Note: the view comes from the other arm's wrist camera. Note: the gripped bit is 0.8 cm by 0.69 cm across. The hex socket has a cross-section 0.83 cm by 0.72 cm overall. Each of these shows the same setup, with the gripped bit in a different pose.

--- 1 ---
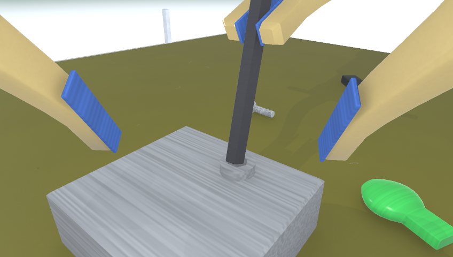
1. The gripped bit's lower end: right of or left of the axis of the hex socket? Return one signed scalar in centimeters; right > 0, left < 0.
-0.12
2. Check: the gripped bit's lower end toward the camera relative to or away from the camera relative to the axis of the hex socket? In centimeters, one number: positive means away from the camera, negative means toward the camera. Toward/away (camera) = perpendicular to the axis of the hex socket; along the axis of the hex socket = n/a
-0.15
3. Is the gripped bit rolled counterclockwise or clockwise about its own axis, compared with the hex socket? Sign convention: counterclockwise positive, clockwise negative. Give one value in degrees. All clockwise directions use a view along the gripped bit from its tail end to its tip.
5.6
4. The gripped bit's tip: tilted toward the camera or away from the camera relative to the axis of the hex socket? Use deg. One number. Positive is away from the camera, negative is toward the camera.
-13.4
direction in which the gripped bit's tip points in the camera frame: [-0.15, 0.96, 0.24]

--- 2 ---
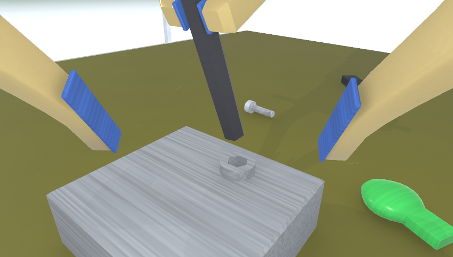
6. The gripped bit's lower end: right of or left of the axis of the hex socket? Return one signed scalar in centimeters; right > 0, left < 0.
-0.15
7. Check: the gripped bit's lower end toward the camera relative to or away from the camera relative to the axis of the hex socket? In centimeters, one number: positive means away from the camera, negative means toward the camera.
-0.19
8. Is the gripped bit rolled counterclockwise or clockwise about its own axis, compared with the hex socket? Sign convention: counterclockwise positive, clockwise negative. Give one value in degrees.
10.3
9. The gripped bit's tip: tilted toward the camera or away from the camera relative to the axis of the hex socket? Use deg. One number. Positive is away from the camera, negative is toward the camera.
18.6
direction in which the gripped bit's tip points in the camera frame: [0.21, 0.69, 0.69]

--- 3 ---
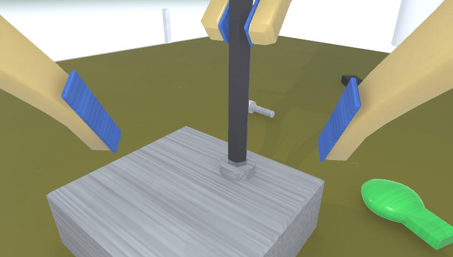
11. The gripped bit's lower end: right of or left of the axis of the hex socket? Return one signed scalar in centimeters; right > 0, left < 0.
-0.01
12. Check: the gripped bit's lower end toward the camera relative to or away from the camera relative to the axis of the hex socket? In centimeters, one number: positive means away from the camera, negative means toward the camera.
0.01
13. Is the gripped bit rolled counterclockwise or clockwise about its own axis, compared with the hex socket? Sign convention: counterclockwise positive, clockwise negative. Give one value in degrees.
0.0
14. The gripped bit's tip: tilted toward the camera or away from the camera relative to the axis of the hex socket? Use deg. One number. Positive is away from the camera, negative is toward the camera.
-0.3
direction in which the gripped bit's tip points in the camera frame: [-0.01, 0.89, 0.45]

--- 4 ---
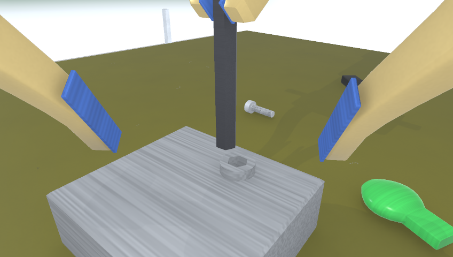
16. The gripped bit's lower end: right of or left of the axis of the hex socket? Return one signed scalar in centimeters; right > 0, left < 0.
-0.44
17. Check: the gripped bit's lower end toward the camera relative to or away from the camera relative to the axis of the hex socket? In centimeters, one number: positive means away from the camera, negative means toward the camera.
-0.23
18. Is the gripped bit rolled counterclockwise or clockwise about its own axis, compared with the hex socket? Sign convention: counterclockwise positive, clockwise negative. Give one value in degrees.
3.4
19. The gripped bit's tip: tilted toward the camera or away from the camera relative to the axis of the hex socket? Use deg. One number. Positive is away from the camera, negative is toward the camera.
0.1
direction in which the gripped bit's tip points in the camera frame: [0.00, 0.89, 0.45]

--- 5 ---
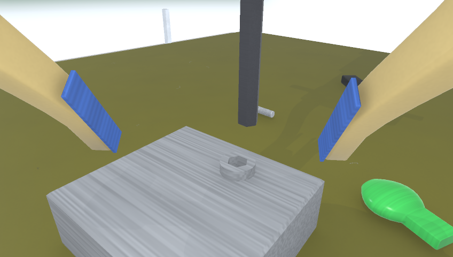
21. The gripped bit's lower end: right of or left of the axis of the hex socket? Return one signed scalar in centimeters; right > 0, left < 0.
0.35
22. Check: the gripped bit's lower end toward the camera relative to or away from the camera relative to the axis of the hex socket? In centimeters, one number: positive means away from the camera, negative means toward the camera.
0.40
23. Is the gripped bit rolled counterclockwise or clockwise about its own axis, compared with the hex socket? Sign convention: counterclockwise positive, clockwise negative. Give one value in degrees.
-4.2
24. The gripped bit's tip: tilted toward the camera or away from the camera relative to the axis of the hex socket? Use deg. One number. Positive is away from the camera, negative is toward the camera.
0.0
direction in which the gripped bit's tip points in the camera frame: [0.00, 0.89, 0.45]

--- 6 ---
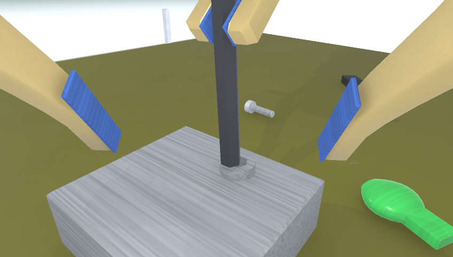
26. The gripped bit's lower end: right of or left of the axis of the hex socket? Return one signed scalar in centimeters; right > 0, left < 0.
-0.26
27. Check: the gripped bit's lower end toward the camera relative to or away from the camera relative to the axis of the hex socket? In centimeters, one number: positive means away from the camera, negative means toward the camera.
-0.38
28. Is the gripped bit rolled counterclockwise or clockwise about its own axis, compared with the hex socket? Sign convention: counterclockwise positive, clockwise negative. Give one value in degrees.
1.0
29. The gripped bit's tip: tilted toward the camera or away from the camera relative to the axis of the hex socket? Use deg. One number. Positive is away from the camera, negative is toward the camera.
-1.7
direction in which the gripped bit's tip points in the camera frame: [0.04, 0.90, 0.42]

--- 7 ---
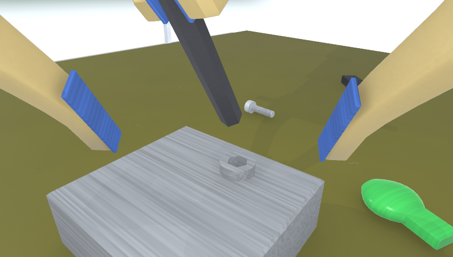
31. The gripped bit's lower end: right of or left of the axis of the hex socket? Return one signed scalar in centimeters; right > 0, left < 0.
-0.24
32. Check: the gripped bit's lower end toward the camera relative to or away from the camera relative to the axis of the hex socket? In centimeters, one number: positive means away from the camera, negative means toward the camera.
-0.32
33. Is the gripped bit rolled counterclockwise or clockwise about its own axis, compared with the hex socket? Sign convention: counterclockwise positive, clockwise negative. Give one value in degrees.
-13.5
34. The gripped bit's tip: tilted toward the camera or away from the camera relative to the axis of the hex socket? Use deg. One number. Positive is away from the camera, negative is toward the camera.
27.8
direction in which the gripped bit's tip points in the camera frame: [0.28, 0.56, 0.78]

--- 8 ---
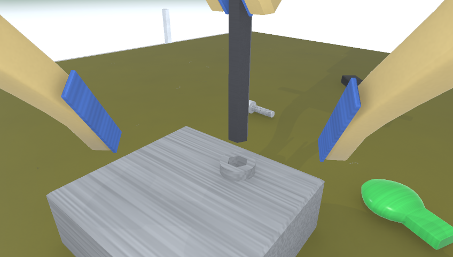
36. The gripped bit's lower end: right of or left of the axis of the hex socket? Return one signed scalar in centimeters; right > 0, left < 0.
0.00
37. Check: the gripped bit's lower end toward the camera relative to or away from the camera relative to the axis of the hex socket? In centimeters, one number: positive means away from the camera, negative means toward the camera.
0.00
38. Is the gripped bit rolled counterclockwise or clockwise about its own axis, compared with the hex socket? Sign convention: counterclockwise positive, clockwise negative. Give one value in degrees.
0.0
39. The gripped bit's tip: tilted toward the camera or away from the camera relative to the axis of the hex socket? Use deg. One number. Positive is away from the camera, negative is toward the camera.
0.0
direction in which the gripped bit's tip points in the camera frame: [0.00, 0.89, 0.45]
